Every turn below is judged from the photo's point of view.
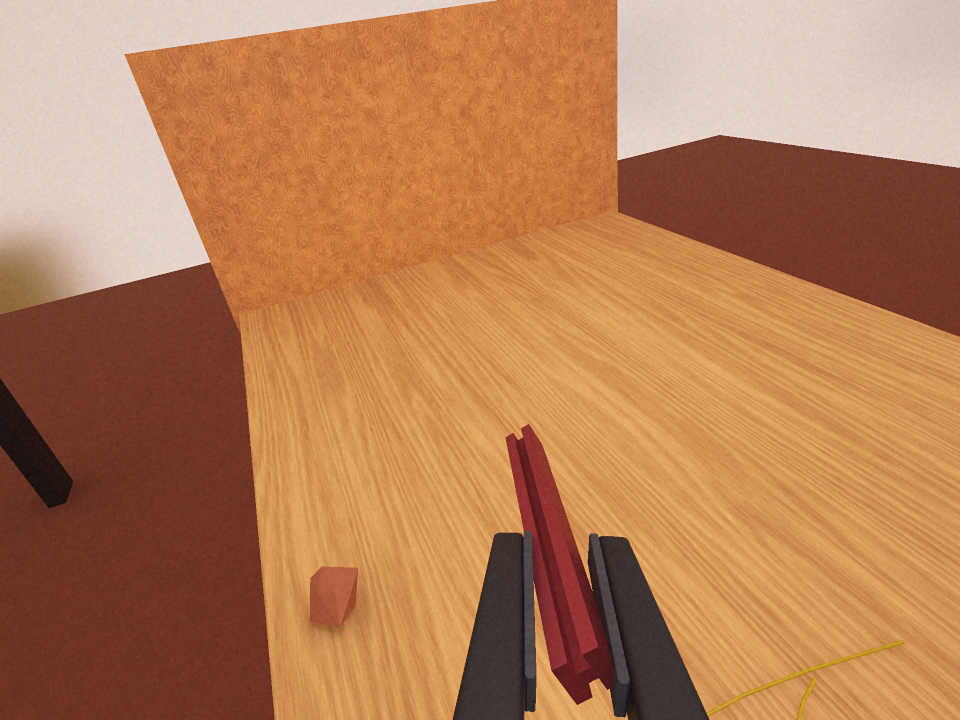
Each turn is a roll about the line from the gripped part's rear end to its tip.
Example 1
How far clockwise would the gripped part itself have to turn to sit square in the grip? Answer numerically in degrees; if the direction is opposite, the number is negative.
31
